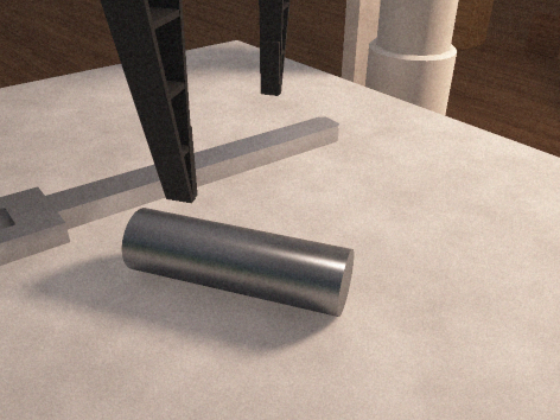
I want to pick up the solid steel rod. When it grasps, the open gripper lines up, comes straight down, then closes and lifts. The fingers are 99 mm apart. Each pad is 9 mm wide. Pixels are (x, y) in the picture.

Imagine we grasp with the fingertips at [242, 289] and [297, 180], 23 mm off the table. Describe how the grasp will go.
It slips out of the fingers as they lift.
